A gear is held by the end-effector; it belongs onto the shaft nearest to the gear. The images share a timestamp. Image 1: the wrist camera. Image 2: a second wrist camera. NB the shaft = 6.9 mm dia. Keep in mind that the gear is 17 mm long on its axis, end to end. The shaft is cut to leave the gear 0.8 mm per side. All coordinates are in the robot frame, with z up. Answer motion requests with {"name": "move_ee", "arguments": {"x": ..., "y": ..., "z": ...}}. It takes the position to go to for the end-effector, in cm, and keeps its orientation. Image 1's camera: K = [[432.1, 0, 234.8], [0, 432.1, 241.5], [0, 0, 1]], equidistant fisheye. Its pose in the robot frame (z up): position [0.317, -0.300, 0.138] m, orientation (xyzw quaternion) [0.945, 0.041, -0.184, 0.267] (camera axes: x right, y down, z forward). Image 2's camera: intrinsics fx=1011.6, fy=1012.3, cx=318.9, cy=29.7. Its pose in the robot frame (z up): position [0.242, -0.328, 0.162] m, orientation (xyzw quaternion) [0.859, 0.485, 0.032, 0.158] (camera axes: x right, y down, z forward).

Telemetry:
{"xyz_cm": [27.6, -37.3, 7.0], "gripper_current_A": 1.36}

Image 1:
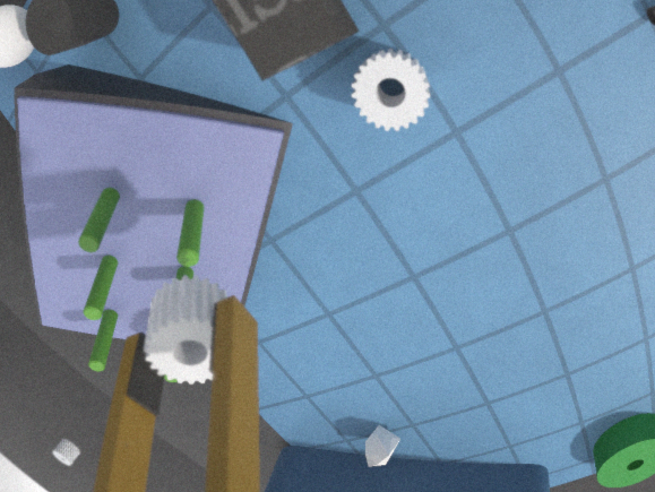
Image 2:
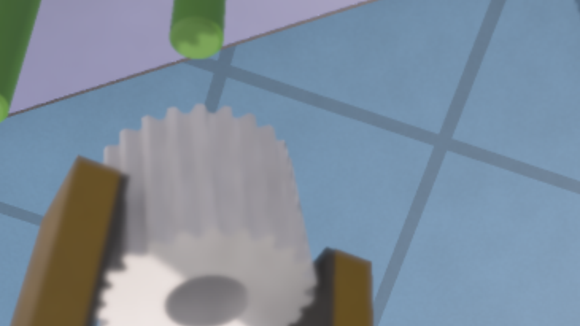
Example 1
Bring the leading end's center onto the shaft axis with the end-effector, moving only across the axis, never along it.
{"name": "move_ee", "arguments": {"x": 27.4, "y": -37.2, "z": 7.1}}
